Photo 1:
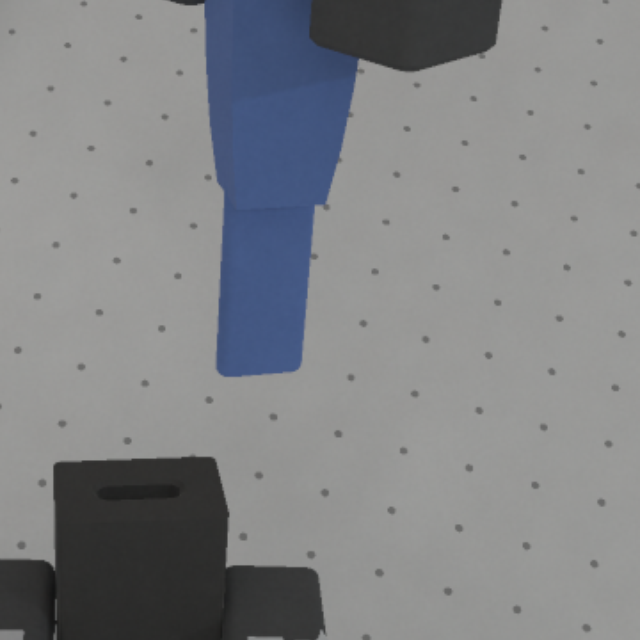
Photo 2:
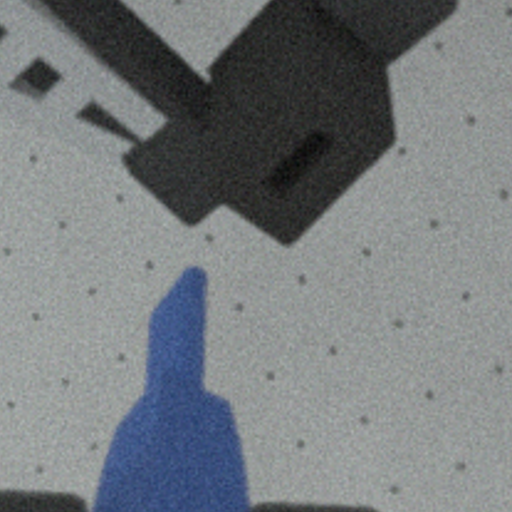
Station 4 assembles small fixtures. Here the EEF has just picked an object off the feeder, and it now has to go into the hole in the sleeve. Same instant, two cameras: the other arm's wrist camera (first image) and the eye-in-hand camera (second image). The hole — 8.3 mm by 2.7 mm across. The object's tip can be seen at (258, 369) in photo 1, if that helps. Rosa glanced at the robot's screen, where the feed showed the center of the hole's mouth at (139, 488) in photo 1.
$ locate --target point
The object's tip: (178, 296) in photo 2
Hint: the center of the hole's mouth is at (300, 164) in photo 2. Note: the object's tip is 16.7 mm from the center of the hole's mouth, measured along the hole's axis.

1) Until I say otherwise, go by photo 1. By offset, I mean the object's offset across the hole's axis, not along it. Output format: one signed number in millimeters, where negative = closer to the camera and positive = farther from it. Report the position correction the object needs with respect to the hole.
5.0

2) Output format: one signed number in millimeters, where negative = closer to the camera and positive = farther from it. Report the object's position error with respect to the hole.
-5.0

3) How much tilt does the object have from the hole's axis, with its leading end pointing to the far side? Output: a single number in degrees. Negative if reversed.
0

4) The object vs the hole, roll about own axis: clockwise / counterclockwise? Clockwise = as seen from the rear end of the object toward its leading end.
counterclockwise

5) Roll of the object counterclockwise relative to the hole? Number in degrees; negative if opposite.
6
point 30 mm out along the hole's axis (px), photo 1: (144, 203)
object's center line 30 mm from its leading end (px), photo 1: (281, 32)
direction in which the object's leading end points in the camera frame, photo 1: [-0.03, 0.87, 0.50]
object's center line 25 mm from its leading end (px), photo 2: (169, 481)
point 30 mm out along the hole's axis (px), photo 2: (309, 356)
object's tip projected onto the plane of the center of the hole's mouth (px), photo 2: (183, 194)
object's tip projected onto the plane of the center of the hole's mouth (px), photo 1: (248, 523)

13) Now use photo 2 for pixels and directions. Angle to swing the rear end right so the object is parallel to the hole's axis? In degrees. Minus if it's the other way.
0

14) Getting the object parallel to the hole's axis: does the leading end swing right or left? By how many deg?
0°
